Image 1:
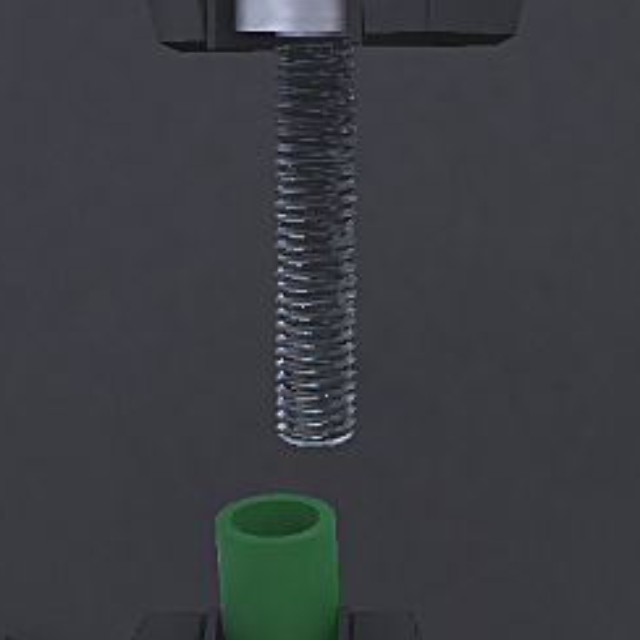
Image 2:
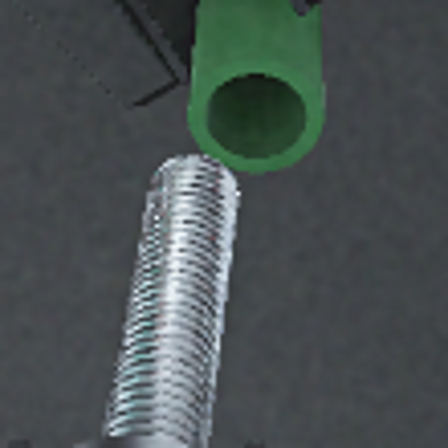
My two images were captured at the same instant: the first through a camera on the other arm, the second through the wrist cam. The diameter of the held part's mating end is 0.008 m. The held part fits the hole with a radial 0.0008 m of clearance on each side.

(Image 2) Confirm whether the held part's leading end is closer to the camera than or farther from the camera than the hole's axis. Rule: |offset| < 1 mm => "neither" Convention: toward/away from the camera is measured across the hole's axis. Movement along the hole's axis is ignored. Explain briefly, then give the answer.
Image 2: tip at (195, 188), hole at (255, 116)
Image 1: tip at (316, 434), hole at (275, 517)
Let g be the gap along the axis, d the offset away from image 2's camera, and s the offset to the right in image 2
s ≈ -5.1 mm
In image 2 it looks 6.6 mm out along the axis: 0.54 g + 0.84 d + 0.02 s = 6.6
In image 1 it looks 8.3 mm out along the axis: 0.91 g + 0.3 d + 0.29 s = 8.3
Solving: g = 10.3 mm, d = 1.4 mm
Answer: farther

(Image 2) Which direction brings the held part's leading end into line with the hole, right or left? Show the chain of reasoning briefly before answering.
Tip at (195, 188), hole at (255, 116)
Gap along the axis ≈ 10.2 mm
Pushed straight in, it lands at (200, 125)
Its miss has a component of 54.1 px left
Scale that way ≈ 10.64 px/mm
Offset = 54.1 / 10.64 = 5.1 mm
Answer: right
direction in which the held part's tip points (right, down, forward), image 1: [0.00, 0.98, 0.21]
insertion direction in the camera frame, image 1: [0.03, 0.98, 0.19]
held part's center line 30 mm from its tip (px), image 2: (158, 416)
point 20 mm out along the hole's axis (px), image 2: (250, 245)
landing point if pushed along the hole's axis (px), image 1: (319, 525)
